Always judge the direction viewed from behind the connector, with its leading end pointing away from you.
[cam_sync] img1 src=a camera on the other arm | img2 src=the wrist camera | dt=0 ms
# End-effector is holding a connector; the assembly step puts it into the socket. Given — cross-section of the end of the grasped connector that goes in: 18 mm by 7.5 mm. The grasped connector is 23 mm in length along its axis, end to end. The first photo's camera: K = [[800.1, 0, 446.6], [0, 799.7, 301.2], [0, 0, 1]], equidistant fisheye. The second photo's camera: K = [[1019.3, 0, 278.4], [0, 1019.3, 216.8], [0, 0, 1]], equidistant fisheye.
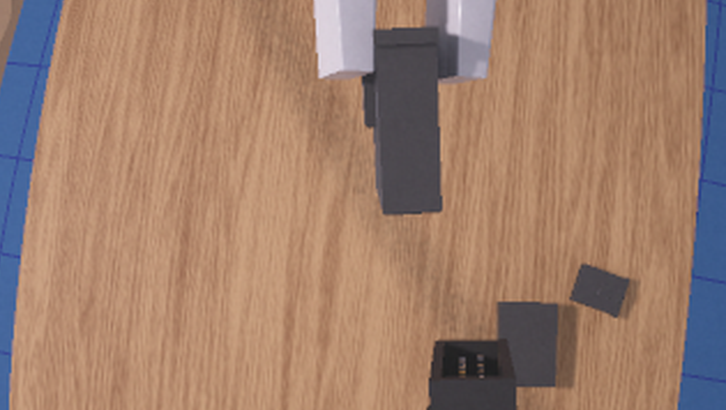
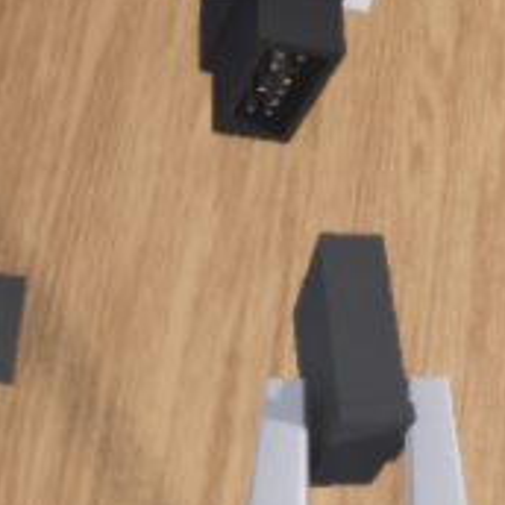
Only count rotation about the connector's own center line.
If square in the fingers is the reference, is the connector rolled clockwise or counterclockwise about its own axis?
clockwise
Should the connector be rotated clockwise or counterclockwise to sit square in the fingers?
counterclockwise
